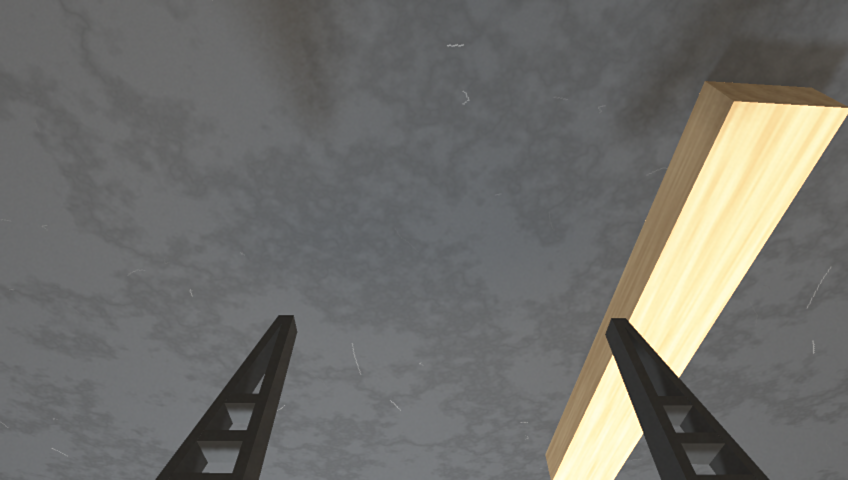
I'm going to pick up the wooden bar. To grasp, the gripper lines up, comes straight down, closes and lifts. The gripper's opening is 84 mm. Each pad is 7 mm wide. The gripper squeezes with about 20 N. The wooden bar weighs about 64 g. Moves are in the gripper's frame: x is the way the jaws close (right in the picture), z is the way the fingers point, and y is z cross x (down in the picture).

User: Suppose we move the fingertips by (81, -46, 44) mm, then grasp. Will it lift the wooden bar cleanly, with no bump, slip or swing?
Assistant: Yes
